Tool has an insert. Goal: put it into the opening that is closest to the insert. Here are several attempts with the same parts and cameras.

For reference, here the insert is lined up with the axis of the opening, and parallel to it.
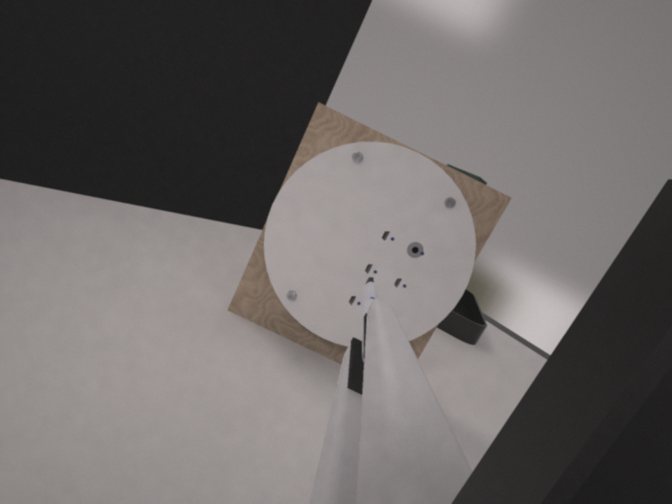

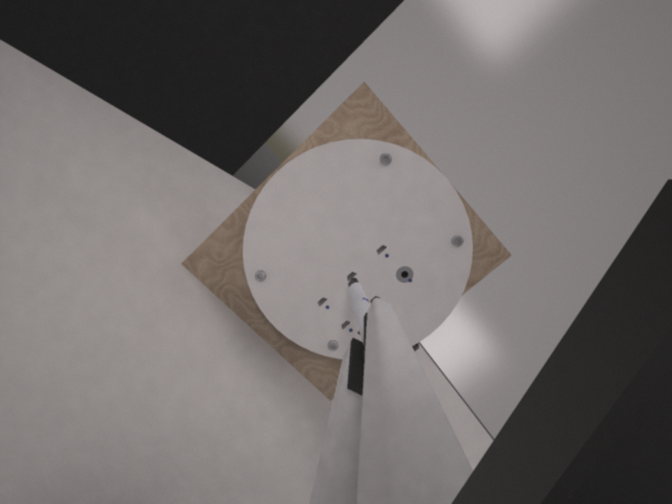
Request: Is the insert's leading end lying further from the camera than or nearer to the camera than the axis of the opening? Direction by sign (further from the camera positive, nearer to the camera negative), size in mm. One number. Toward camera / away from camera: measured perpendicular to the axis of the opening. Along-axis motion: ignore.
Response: -0.1
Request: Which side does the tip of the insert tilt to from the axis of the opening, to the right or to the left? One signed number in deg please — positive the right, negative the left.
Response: -4
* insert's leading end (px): (351, 281)
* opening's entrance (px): (351, 276)
